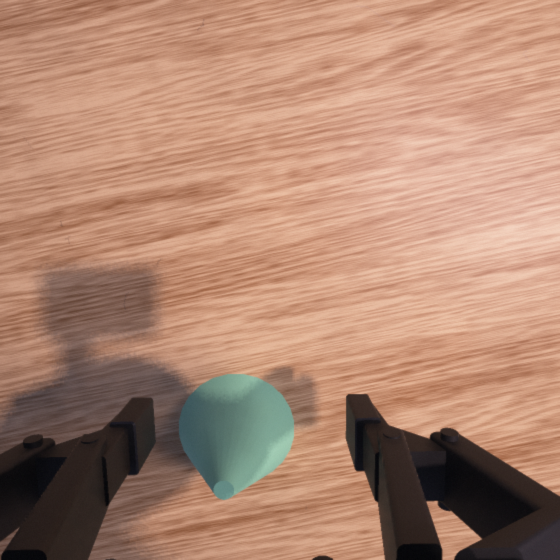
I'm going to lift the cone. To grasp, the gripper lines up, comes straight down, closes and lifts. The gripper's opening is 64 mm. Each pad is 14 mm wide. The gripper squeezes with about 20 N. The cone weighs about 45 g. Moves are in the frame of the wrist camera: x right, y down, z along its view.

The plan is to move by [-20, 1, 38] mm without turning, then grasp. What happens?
The fingers miss it, and close on air.

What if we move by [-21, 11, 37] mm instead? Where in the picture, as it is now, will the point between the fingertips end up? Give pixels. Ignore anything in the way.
[207, 415]

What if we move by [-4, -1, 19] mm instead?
[243, 398]
